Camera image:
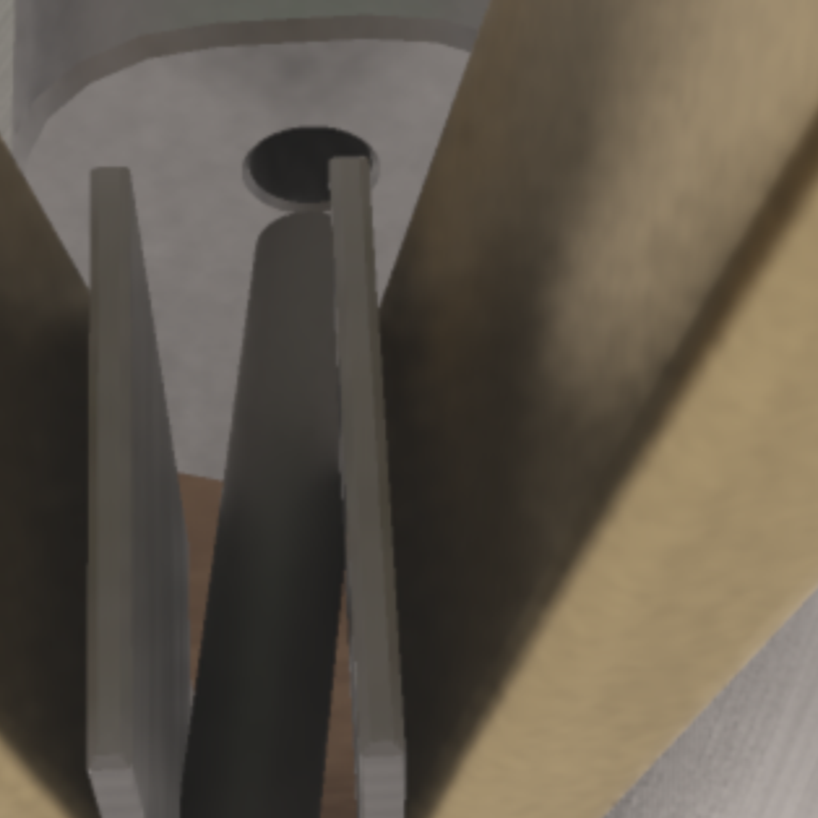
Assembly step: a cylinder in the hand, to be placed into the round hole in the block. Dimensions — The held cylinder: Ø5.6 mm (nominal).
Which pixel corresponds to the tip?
(315, 255)
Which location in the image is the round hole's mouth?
(311, 171)
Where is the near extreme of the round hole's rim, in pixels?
(309, 131)
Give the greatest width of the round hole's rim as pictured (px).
123
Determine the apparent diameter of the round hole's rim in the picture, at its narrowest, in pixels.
78
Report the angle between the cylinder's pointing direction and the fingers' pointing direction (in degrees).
82
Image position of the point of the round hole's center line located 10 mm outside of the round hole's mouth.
(319, 342)
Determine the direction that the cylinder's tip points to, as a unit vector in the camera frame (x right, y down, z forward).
[0.06, -0.82, 0.57]
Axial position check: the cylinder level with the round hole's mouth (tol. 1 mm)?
no
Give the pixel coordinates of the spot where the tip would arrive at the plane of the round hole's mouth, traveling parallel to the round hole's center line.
(309, 142)
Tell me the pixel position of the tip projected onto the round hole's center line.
(316, 282)
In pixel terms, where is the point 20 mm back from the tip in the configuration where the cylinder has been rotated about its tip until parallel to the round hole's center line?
(333, 638)
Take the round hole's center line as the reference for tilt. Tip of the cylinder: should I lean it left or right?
Left.
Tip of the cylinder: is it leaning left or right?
Right.
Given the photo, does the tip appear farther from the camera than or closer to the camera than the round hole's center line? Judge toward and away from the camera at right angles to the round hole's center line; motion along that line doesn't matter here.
closer
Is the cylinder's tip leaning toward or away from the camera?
It's leaning away from the camera.
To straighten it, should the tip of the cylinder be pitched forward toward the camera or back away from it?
The tip should be pitched forward toward the camera.
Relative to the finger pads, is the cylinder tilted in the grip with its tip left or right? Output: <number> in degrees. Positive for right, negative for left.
7
